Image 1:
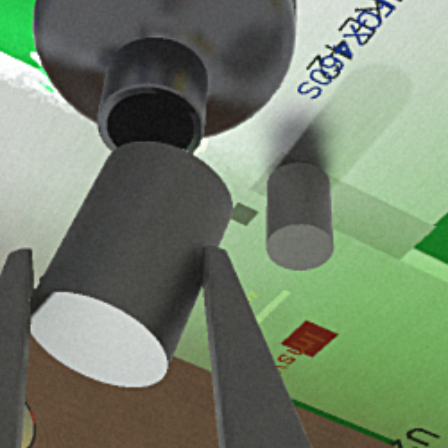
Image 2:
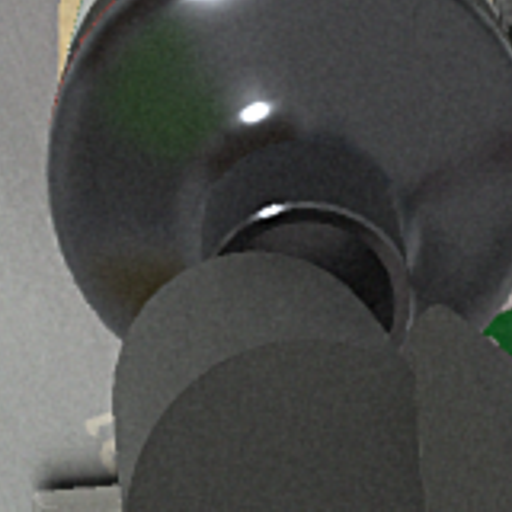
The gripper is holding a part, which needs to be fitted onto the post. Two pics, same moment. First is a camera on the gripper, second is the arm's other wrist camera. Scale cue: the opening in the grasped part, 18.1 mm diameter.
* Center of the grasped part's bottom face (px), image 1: (167, 190)
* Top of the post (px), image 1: (150, 128)
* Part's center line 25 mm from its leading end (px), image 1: (106, 317)
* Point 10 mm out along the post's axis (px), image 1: (144, 169)
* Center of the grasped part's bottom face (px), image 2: (254, 396)
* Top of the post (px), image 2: (306, 305)
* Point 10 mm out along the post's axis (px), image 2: (312, 369)
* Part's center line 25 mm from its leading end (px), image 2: (296, 502)
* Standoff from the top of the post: 11.6 mm
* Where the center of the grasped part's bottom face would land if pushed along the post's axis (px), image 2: (252, 320)
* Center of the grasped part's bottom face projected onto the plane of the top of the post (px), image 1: (173, 141)
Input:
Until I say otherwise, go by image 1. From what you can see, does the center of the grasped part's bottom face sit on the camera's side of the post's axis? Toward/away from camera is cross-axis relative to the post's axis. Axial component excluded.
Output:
No
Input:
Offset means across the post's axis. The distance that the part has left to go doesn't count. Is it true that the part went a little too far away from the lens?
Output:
Yes
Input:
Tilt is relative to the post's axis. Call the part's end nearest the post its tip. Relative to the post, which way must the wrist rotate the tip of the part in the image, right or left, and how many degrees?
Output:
Left, 15 degrees
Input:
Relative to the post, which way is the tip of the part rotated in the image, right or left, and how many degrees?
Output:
Right, 15 degrees
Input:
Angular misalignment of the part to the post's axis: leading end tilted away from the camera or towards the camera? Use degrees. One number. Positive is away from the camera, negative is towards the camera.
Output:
-7
